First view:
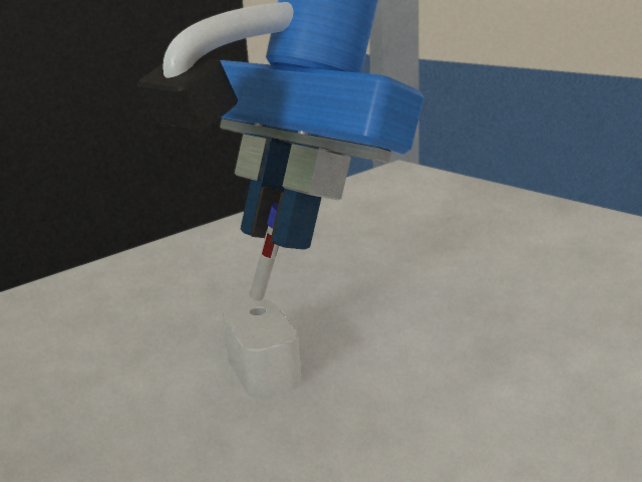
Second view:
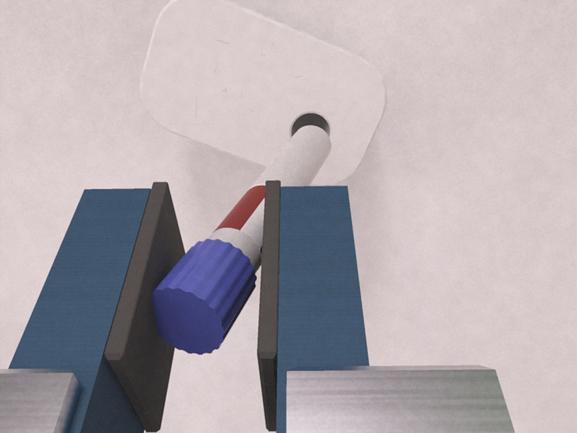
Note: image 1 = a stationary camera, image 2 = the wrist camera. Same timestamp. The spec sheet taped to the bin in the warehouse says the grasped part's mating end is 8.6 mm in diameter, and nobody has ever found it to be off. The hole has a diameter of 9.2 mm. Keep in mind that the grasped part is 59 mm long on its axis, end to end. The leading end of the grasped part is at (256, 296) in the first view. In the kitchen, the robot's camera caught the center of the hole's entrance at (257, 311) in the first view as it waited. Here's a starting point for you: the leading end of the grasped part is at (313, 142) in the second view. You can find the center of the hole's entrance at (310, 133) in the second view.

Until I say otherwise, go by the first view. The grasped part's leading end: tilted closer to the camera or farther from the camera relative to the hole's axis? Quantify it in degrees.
Farther, 9°
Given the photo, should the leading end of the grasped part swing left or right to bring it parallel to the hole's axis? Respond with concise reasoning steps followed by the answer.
Leading end at (256, 296)
30 mm back along its center line: (268, 253)
If it were straight, that would be at (251, 248)
The difference has a component of 16.9 px right
At about 1.81 px/mm, that's 16.9 / 1.81 = 9.3 mm
Its tail end leans asin(9.3 / 30) = 18° that way, so its leading end points left
=> Right
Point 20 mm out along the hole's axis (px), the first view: (254, 280)
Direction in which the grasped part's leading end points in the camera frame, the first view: [-0.27, 0.84, 0.46]
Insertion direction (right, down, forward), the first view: [0.06, 0.92, 0.39]
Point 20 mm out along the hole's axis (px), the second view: (314, 154)
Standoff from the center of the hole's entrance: 9.1 mm
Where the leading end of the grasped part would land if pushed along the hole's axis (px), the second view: (311, 133)
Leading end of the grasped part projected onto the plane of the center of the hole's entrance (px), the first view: (257, 310)
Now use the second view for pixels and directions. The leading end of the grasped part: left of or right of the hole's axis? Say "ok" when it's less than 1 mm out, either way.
ok
